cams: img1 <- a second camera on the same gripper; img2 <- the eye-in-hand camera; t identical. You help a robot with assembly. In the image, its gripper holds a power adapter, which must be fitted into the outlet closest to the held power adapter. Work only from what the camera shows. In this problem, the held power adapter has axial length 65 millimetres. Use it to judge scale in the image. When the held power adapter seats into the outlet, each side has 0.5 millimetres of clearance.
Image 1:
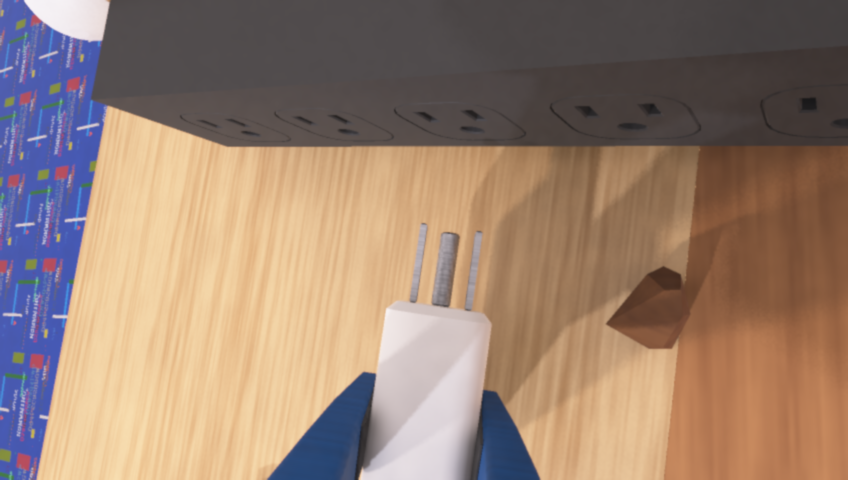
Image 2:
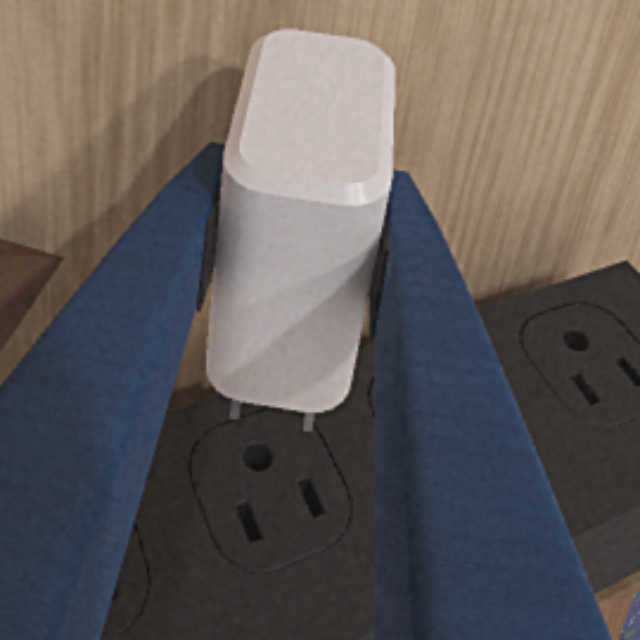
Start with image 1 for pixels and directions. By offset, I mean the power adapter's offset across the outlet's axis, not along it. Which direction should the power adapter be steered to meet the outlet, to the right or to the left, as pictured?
It should be steered to the left.
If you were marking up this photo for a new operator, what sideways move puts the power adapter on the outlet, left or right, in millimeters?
Left, 1 mm
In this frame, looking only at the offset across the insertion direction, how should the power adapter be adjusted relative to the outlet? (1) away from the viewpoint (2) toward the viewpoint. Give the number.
2
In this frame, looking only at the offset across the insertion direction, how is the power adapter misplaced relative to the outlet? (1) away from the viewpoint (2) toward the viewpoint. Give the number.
1
